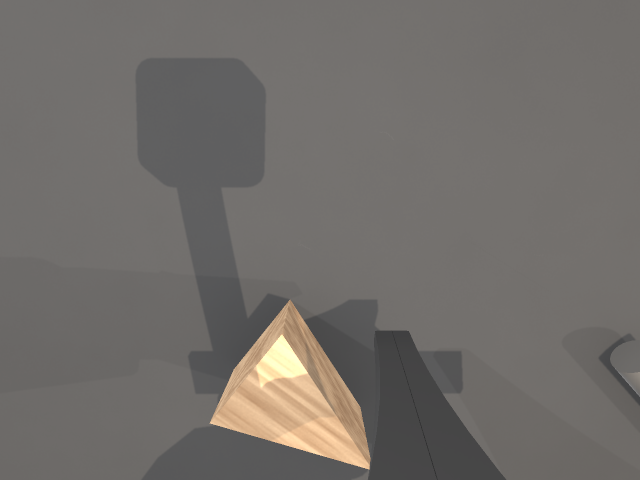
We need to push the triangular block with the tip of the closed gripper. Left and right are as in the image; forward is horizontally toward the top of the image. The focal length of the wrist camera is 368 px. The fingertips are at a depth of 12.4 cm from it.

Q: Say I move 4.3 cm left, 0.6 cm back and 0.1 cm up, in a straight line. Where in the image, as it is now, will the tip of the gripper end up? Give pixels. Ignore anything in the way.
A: [263, 352]

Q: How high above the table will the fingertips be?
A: 2.6 cm

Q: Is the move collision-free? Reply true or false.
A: false

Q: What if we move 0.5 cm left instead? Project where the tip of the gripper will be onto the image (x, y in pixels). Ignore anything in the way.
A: [375, 333]

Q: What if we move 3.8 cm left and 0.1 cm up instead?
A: [278, 335]

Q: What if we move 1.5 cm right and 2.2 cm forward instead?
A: [438, 270]

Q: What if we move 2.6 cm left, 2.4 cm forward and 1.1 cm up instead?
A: [313, 271]

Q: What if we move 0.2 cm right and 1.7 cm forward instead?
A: [399, 283]

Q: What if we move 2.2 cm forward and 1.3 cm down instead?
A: [385, 262]
